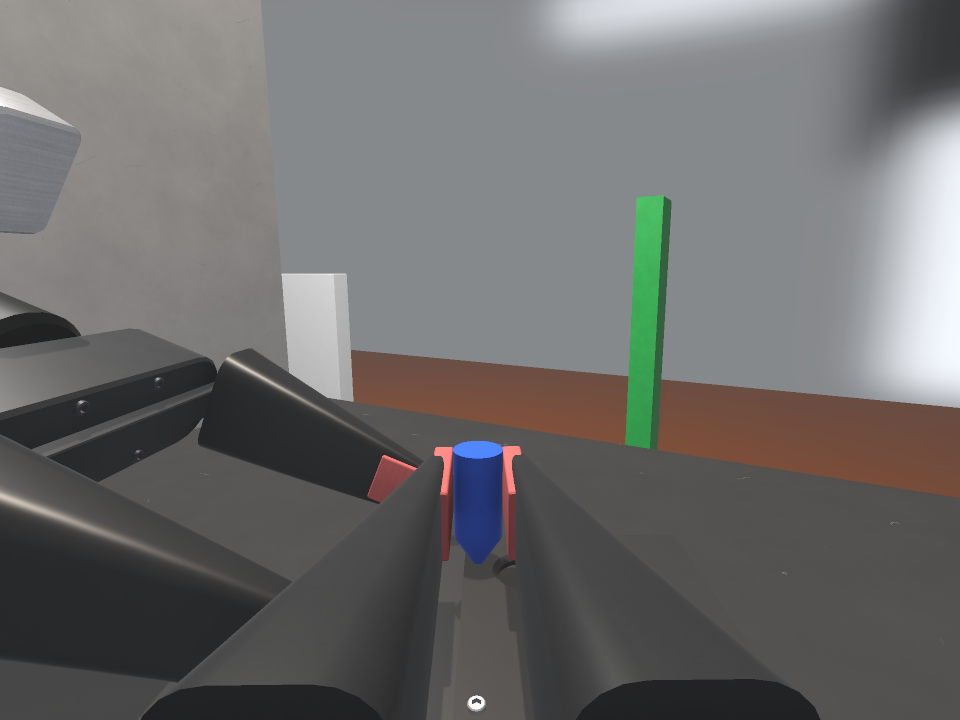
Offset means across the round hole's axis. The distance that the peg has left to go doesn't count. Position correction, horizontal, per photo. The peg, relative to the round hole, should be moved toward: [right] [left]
Right
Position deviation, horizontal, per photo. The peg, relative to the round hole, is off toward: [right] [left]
Left
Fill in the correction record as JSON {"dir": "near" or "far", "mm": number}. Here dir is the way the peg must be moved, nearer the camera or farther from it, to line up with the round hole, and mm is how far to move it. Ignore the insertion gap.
{"dir": "near", "mm": 2.6}
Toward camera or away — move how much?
2.6 mm toward the camera.
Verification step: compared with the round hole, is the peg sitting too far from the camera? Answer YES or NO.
YES
